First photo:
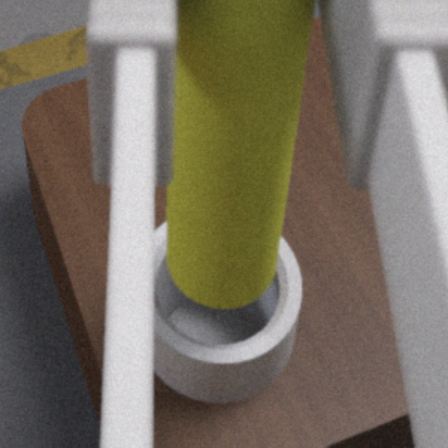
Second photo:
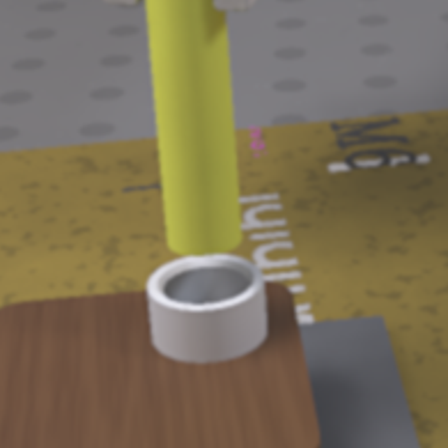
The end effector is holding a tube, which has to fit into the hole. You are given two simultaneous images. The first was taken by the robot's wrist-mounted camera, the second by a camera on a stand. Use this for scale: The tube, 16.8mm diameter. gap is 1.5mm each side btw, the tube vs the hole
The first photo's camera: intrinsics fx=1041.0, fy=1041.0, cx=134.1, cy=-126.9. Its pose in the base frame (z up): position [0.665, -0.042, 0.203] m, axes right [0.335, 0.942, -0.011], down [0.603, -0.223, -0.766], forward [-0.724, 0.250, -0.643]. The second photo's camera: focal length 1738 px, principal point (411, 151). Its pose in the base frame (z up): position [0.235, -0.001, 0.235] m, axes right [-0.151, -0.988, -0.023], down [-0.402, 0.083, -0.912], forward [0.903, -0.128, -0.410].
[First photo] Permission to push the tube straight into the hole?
Not yet. Move the tube 1 mm to the far side. Then push it straight in.
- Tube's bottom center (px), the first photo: (221, 255)
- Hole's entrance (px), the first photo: (218, 280)
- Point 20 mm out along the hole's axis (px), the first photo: (224, 210)
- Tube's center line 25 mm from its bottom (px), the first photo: (229, 158)
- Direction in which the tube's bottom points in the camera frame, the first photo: [0.01, 0.77, 0.64]
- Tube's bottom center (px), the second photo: (204, 239)
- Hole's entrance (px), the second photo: (205, 281)
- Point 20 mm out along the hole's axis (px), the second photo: (199, 202)
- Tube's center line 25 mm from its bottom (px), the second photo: (196, 138)
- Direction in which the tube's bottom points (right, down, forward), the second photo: [0.02, 0.91, 0.41]
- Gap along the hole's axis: 10 mm
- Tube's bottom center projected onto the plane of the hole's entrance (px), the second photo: (207, 278)
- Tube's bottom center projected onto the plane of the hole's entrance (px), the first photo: (218, 289)
